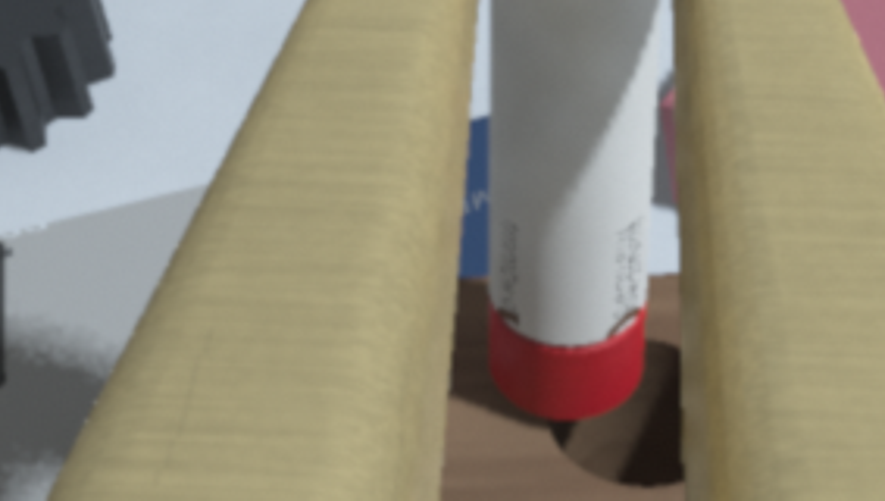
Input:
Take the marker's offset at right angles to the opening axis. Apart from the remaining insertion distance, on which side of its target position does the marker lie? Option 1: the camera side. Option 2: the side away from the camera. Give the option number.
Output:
2
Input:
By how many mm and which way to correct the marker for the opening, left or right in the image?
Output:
7 mm right
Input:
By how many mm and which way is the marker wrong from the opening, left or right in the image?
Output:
7 mm left
